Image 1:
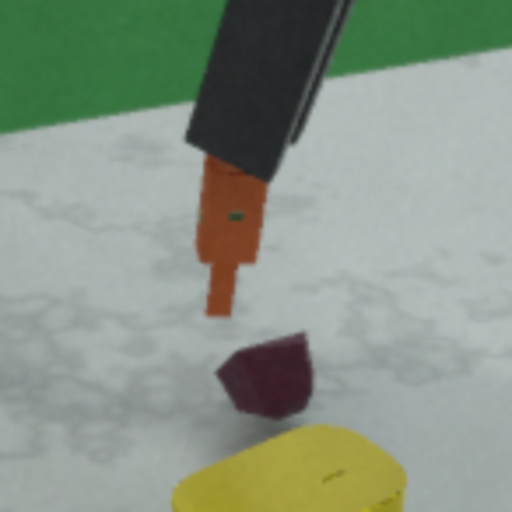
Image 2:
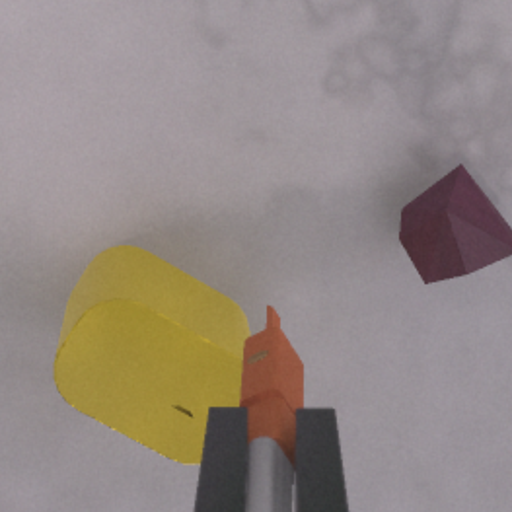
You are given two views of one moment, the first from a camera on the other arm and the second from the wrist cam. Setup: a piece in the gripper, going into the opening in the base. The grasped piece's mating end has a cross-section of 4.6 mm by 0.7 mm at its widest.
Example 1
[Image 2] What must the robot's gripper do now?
Swing the piece's tail end 7.0° right and 7.6° to the near side, pivoting on its tip. Roll it 27.4° counterclockwise, as seen from its tail end. Move the piece 19.2 mm left and 24.8 mm to the far side. Then push it straight in.
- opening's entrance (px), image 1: (332, 476)
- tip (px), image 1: (217, 315)
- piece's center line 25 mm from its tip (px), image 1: (233, 197)
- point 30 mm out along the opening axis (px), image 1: (341, 324)
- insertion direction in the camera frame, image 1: [-0.10, 0.78, 0.62]
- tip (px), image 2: (275, 313)
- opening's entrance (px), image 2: (183, 410)
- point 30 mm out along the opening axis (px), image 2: (186, 488)
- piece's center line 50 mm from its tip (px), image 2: (269, 496)
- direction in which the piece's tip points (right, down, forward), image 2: [0.08, -0.49, 0.87]
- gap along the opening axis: 16.7 mm
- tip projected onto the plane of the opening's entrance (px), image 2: (266, 281)
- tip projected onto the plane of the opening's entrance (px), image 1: (217, 395)
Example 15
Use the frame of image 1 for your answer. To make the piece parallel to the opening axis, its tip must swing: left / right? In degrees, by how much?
right, 6.1°
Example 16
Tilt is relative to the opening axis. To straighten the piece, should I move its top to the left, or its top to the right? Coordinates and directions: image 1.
Top to the left
